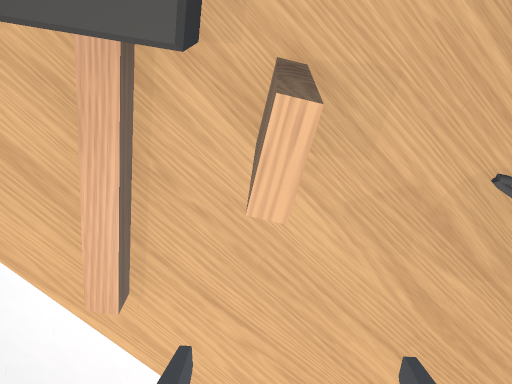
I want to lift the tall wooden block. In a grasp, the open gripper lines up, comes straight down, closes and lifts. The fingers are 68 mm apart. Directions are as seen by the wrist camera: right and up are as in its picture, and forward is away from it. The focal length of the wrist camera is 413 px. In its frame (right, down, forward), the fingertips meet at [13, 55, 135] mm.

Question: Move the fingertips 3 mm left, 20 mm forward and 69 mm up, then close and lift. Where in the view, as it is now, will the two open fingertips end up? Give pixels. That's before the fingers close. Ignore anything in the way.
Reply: [192, 151] and [373, 157]

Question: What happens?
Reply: It's held firmly, and lifts cleanly.

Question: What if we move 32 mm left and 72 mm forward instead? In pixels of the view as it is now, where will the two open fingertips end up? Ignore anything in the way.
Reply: [150, 299] and [285, 305]

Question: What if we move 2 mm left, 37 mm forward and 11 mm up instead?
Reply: [201, 295] and [365, 302]

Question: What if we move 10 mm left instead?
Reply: [161, 356] and [369, 366]

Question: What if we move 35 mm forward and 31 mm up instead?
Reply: [205, 246] and [371, 253]
